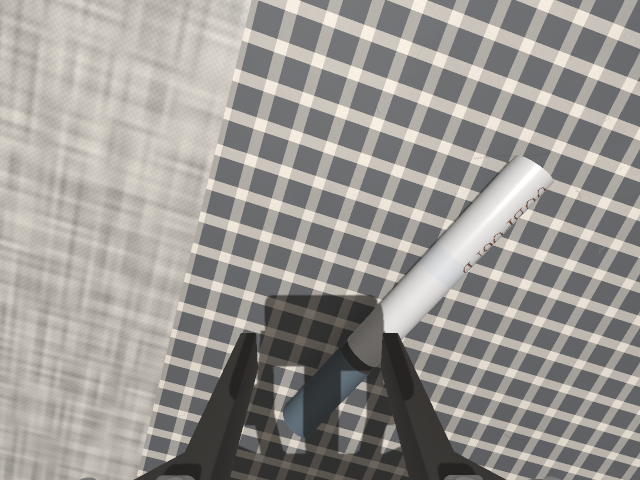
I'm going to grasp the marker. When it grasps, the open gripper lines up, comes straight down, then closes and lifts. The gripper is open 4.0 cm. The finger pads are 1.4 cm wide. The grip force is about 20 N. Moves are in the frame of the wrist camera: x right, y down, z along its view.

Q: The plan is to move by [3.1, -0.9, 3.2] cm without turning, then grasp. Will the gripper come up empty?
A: No

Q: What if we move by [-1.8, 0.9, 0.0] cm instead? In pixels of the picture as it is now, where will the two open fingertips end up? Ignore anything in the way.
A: [201, 379] and [326, 379]
